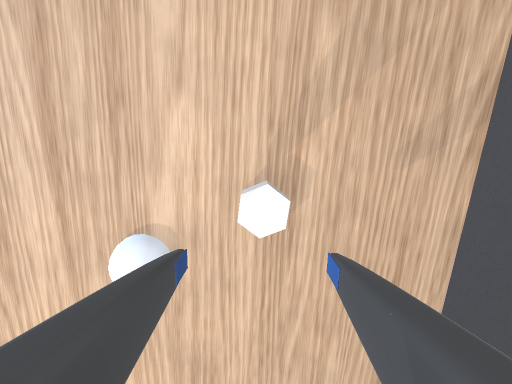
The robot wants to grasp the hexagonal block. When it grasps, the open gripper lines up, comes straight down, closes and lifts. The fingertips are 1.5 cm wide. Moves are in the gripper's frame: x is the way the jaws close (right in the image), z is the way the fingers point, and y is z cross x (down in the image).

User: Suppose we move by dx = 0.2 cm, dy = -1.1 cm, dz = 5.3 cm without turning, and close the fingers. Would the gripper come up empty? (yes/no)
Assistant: no

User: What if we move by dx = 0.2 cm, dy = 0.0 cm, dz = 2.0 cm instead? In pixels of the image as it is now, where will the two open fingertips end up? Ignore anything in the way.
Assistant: (197, 246) and (321, 249)

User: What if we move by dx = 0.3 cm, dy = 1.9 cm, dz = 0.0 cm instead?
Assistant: (192, 282) and (328, 286)
